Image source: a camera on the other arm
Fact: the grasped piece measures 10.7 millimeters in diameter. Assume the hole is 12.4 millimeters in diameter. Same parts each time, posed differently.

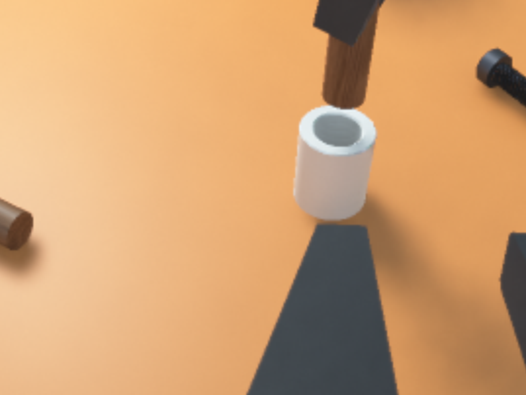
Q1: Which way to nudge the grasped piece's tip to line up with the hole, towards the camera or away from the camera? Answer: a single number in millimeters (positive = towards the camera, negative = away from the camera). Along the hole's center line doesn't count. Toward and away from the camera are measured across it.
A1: 0.1
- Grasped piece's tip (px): (343, 95)

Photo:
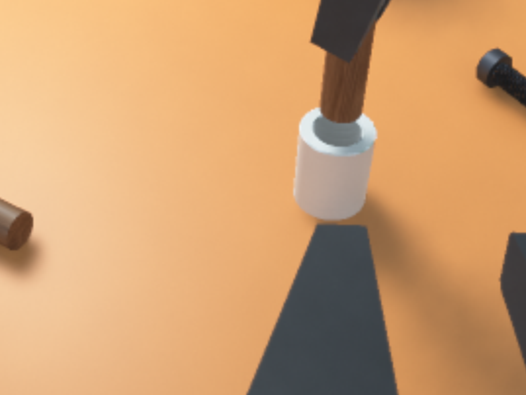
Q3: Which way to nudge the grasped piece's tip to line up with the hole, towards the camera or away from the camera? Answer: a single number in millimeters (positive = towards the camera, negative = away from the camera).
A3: 0.0
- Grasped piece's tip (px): (340, 109)

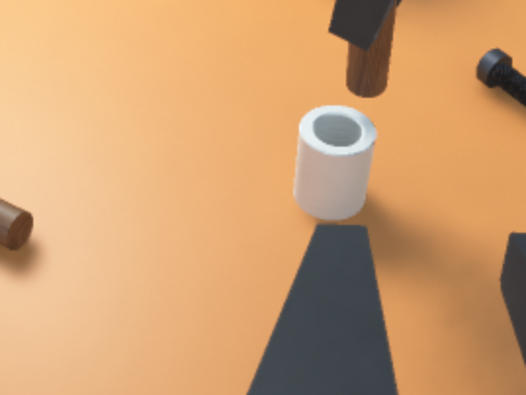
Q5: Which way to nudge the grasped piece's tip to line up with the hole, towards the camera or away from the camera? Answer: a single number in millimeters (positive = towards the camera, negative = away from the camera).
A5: 11.7
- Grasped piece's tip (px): (366, 82)
